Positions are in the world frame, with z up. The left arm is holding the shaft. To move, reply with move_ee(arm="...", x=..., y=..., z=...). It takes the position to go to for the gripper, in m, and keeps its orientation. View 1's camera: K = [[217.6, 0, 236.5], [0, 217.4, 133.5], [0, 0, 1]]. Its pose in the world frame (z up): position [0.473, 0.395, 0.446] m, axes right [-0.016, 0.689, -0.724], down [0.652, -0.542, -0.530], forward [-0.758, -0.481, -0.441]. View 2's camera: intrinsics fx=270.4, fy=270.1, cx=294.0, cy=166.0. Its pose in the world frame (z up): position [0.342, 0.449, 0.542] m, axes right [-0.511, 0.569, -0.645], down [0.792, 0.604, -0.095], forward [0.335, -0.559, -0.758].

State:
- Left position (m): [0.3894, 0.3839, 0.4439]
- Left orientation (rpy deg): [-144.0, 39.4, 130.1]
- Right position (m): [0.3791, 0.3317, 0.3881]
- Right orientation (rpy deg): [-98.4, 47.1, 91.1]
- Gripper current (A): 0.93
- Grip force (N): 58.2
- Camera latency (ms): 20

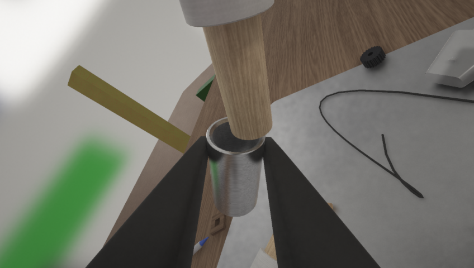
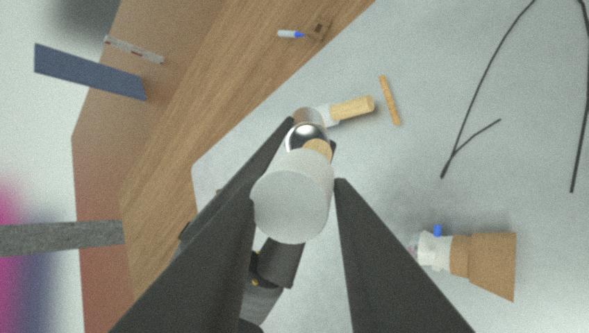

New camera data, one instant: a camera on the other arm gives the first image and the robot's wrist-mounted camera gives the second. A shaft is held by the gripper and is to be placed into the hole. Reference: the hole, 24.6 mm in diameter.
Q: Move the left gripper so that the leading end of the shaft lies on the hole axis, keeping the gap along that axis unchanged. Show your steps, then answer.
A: Now at [0.3894, 0.3839, 0.4439]
Move by [-0.0015, -0.0052, 0.0056]
x: 0.3894 - 0.0015 = 0.3879
y: 0.3839 - 0.0052 = 0.3787
z: 0.4439 + 0.0056 = 0.4495
Answer: move_ee(arm="left", x=0.3879, y=0.3787, z=0.4495)
